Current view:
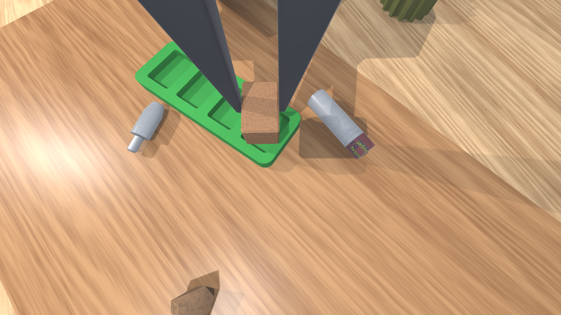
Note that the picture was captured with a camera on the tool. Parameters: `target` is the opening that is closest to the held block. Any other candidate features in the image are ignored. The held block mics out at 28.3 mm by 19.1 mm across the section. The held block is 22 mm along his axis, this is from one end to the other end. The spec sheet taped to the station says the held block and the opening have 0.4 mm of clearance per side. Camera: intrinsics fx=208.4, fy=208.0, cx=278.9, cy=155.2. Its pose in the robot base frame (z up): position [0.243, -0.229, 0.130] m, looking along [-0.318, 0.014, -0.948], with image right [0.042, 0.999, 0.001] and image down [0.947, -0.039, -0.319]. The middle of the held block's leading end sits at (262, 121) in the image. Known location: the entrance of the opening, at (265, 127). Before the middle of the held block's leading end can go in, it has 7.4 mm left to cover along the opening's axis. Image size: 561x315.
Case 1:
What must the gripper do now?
Swing the held block's tail end 6° away from the viewer, pivoting on its lower end. Turn it 36° clockwise, as seen from its tail end. Shift the held block 1.4 mm to the right. Then guide it straight in.

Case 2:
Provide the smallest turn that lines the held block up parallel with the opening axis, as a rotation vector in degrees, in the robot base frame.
[1, -6, 0]

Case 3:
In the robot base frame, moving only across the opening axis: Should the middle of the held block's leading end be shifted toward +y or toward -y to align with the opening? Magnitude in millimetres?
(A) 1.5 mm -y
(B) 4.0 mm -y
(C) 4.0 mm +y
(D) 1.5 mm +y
D

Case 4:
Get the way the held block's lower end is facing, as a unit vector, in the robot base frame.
[-0.10, -0.01, -0.99]

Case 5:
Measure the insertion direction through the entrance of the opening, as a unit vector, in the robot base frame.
[0.00, 0.00, -1.00]
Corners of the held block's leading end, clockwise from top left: (248, 102), (276, 101), (277, 142), (248, 143)
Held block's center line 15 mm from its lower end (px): (260, 111)
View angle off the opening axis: 26°
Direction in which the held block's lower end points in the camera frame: [-0.02, 0.22, 0.97]
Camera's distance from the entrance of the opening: 13.4 cm
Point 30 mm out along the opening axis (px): (262, 101)
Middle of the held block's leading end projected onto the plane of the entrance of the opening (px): (263, 127)
